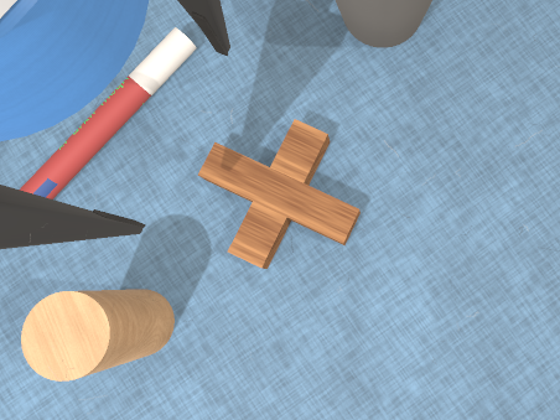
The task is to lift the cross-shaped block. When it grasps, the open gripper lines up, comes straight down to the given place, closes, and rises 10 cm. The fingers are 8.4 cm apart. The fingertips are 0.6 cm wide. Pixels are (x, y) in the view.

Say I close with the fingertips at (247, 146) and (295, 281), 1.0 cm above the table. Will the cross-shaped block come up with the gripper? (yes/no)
yes
